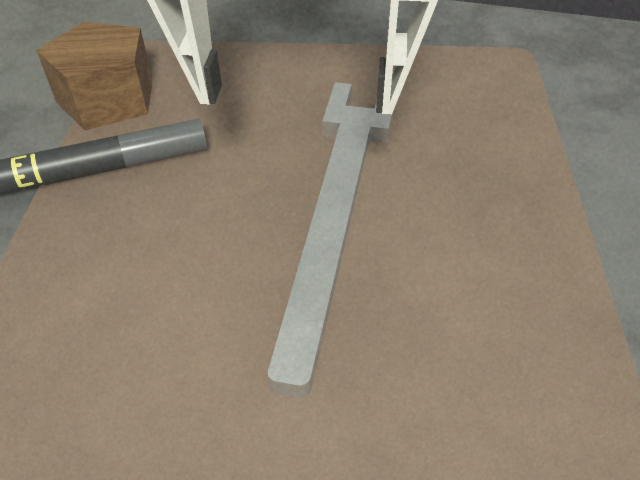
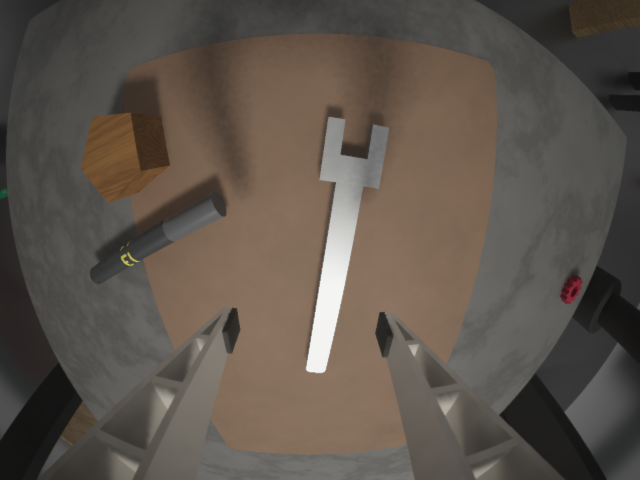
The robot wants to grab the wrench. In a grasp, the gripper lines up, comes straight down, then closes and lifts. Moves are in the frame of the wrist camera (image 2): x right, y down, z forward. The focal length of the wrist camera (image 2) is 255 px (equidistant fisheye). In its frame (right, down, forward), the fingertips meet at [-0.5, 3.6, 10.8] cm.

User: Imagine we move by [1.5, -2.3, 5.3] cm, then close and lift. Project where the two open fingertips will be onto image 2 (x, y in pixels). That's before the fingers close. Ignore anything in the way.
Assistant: [286, 259] and [382, 262]

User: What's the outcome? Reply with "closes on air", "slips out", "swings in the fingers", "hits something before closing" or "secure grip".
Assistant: secure grip

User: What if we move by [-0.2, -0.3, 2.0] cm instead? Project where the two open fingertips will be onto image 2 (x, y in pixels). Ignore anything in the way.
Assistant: [245, 301] and [364, 305]

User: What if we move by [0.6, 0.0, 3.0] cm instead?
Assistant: [264, 303] and [375, 306]

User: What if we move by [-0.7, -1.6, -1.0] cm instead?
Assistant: [213, 288] and [365, 294]

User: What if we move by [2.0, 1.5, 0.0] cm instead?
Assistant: [284, 352] and [415, 349]

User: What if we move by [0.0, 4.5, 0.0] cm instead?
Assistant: [247, 401] and [370, 403]

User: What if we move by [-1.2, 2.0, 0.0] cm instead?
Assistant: [219, 356] and [350, 363]

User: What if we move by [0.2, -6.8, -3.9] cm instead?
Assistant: [207, 133] and [411, 140]

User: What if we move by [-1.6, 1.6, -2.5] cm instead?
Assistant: [185, 370] and [345, 383]
